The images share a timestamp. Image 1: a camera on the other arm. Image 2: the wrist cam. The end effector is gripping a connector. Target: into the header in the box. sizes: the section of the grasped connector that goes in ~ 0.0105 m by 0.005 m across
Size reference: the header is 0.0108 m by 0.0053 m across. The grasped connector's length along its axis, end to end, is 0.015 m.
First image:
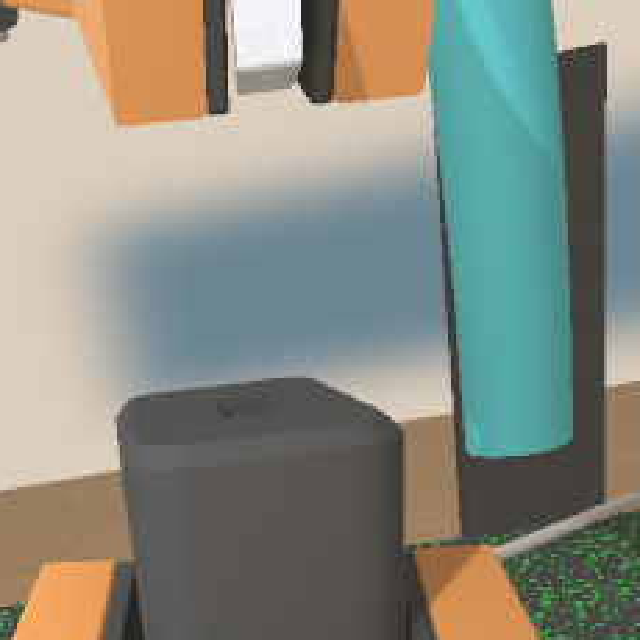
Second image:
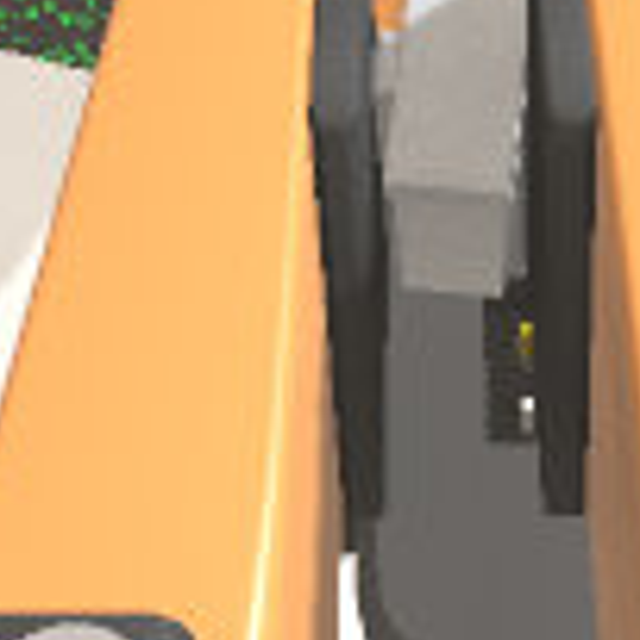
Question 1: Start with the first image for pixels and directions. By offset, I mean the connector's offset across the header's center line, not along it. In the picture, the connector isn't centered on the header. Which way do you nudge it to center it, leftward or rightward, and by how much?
Leftward, 3.8 mm
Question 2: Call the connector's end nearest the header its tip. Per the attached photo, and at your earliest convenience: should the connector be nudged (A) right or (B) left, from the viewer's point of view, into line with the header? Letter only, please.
B
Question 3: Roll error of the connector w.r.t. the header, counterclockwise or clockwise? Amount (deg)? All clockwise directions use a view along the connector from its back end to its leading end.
clockwise, 8°
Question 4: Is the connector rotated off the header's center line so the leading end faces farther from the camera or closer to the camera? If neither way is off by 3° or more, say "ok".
ok
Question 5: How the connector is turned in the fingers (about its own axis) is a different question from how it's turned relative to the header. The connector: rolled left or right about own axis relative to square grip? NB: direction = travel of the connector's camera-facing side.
left
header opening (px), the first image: (246,405)
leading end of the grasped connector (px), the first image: (267,81)
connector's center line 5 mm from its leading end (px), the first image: (263,7)
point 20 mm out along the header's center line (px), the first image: (227,162)
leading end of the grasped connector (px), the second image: (463,198)
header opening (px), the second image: (527,358)
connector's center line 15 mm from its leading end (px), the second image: (461,69)
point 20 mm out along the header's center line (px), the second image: (535,240)
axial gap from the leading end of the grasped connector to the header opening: 25.4 mm
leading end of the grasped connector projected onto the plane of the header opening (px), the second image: (466,356)
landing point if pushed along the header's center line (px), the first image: (286,401)
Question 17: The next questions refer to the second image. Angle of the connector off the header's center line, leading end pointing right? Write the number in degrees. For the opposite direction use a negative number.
0
